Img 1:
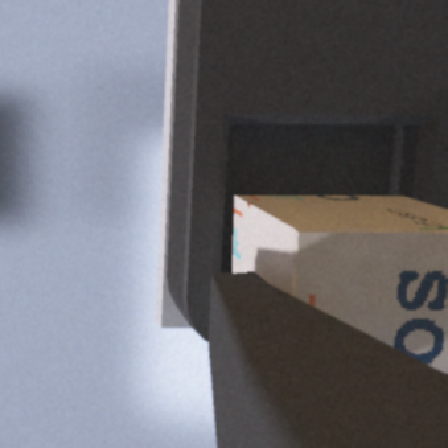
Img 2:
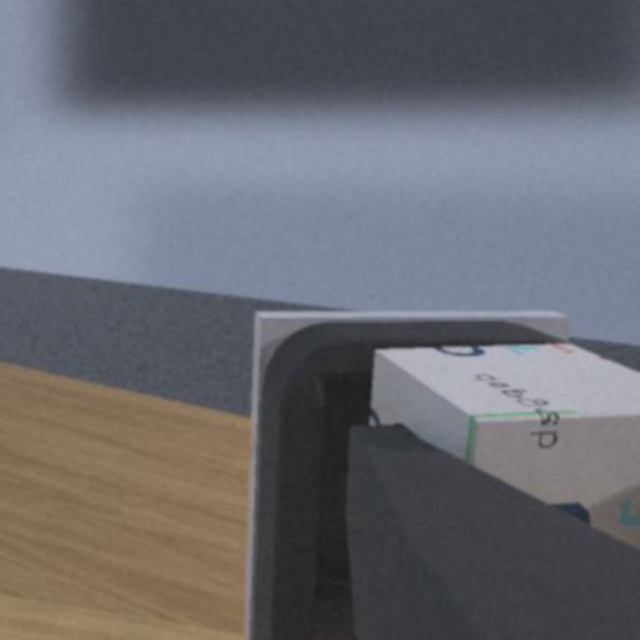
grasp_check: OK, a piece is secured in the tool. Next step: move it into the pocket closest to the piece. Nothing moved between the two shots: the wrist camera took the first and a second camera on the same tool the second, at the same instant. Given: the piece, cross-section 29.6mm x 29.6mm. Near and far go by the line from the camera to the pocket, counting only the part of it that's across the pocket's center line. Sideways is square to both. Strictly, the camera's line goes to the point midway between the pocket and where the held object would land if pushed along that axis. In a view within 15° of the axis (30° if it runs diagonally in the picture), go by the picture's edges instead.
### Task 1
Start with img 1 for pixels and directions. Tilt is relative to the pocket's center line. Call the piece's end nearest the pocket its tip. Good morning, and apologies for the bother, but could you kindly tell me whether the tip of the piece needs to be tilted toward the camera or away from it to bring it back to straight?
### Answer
Toward

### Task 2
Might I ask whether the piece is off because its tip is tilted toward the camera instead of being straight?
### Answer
No

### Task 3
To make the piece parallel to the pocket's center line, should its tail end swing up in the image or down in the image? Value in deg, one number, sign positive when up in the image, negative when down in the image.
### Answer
-1

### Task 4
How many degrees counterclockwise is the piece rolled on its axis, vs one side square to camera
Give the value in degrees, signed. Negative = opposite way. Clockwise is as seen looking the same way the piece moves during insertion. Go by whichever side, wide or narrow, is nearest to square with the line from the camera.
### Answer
34

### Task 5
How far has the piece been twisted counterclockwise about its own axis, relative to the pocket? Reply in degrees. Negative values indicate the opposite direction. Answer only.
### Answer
0
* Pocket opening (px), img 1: (323, 222)
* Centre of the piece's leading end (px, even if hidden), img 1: (313, 276)
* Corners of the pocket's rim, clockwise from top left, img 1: (233, 125), (427, 126), (407, 313), (222, 316)
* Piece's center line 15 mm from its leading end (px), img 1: (362, 310)
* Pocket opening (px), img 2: (438, 497)
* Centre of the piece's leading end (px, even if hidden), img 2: (462, 442)
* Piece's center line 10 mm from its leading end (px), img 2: (507, 476)
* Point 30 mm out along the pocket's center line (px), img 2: (579, 633)
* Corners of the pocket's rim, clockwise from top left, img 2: (329, 385), (562, 384), (541, 602), (318, 607)
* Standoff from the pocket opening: 2 mm
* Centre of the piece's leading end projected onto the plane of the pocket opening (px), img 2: (456, 437)
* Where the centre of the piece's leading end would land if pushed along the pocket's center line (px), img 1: (308, 272)

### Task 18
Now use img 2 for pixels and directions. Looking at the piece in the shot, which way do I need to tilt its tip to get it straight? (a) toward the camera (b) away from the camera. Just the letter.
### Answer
b

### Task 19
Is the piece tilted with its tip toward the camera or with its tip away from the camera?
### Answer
It's tilted 4° with its tip toward the camera.
